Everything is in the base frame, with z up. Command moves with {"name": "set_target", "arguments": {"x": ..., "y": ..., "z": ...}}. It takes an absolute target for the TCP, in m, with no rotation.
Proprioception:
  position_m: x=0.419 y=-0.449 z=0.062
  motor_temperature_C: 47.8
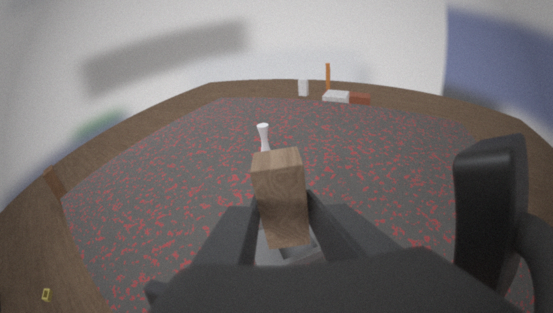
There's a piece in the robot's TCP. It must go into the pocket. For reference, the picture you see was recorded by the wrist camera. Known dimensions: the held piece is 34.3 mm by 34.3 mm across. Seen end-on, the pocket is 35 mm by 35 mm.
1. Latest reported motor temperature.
47.8 C

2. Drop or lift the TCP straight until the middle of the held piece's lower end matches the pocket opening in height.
{"name": "set_target", "arguments": {"x": 0.419, "y": -0.449, "z": 0.042}}
